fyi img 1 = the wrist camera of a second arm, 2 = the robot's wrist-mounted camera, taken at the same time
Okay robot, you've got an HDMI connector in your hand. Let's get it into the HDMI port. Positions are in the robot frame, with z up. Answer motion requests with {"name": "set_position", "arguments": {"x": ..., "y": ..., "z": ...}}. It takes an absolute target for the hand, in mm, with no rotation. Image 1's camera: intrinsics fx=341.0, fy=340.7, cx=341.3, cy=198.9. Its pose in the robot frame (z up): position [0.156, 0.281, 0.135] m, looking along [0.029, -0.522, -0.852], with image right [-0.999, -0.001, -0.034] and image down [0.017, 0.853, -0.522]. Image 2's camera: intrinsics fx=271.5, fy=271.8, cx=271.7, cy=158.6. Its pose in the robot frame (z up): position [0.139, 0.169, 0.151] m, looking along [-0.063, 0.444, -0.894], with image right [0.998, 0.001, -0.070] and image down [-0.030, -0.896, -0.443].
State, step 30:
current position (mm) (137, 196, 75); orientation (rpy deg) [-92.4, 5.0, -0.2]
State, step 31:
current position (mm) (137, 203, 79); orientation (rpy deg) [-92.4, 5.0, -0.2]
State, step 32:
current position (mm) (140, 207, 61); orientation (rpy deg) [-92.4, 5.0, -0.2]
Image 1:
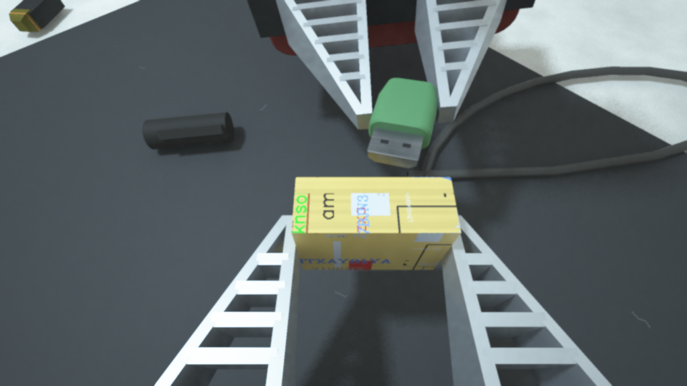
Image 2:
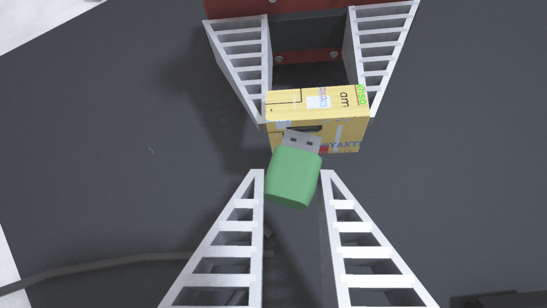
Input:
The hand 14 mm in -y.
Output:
{"name": "set_position", "arguments": {"x": 140, "y": 193, "z": 61}}
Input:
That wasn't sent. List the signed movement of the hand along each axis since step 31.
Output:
(3, 4, -18)
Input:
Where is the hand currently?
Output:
(140, 207, 61)
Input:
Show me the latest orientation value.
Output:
[-92.4, 5.0, -0.2]
